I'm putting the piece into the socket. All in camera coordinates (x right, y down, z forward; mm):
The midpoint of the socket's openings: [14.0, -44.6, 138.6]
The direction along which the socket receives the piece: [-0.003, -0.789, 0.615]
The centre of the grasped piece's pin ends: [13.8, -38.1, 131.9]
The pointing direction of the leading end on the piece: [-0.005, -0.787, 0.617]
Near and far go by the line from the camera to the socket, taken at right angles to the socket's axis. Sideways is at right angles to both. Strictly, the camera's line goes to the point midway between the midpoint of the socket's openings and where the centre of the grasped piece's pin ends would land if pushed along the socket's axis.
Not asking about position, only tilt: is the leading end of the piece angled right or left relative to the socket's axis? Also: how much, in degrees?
0 degrees
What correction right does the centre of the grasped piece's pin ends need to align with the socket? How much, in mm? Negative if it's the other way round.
+0.1
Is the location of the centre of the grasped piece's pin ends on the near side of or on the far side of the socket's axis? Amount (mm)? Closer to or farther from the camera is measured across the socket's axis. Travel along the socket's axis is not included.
Near side, 1.3 mm
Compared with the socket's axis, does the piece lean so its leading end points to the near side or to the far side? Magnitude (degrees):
0 degrees
